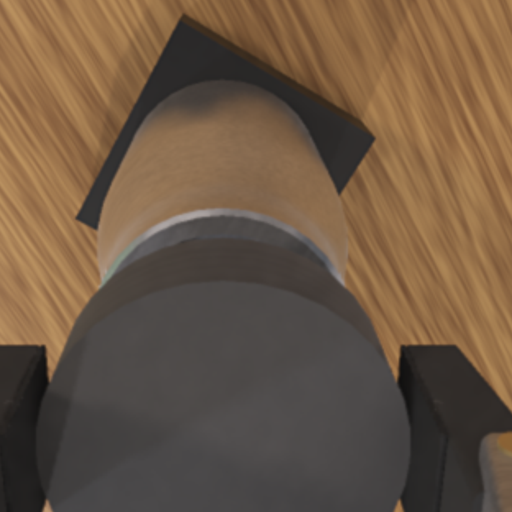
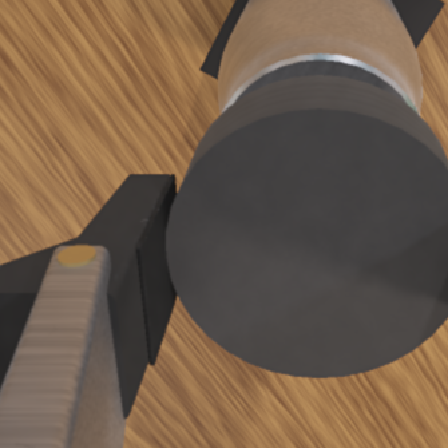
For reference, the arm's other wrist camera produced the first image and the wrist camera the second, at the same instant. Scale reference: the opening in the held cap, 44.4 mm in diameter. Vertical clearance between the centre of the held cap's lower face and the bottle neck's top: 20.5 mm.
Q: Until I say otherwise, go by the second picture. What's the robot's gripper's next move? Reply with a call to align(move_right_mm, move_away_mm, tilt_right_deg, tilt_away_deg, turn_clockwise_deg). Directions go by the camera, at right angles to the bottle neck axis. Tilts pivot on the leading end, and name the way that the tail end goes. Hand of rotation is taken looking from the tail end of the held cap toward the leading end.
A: align(0.1, 0.0, 0, 0, 0)
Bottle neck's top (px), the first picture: x=222, y=338
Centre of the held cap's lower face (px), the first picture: x=223, y=394
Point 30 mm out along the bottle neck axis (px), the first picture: x=222, y=426
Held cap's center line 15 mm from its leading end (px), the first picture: x=223, y=447
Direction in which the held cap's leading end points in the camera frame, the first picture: [0.00, -0.40, 0.92]
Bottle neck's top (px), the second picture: x=320, y=161
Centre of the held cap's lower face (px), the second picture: x=319, y=204
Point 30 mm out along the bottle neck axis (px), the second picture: x=320, y=229
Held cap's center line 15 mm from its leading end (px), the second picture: x=319, y=246
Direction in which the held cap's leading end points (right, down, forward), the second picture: [0.00, -0.39, 0.92]
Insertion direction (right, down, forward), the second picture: [0.00, -0.39, 0.92]
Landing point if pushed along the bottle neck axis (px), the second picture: x=319, y=160
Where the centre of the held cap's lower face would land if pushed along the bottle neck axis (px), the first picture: x=223, y=338
